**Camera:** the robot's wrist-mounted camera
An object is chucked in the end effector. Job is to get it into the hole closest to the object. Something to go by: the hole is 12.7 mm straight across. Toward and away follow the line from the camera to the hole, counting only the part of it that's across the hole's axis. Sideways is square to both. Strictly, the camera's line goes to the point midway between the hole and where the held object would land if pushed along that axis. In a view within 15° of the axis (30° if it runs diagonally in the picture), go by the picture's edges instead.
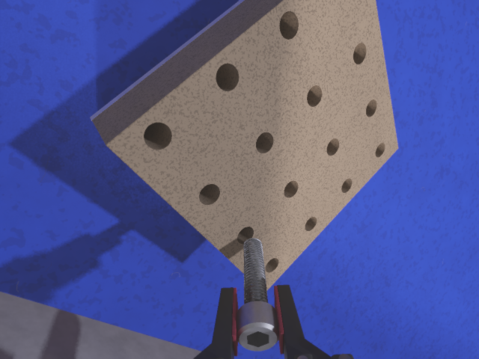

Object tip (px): (252, 244)
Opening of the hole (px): (245, 235)
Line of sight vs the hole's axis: 47°
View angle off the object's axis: 40°
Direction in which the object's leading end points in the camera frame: [-0.01, -0.44, 0.90]
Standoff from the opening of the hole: 8.3 mm
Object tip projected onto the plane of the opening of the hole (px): (245, 238)
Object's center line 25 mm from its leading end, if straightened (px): (277, 268)

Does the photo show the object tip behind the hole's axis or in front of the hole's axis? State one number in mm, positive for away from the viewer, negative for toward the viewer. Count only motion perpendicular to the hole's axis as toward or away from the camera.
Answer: 1.8

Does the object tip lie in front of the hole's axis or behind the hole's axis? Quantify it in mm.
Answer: Behind, 1.8 mm

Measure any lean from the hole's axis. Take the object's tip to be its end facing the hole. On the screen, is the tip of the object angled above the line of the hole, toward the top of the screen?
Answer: Yes

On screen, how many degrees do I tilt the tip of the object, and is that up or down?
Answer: 26°, down

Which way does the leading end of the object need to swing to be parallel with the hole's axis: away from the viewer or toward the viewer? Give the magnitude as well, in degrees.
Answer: Toward, 19°
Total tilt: 32°
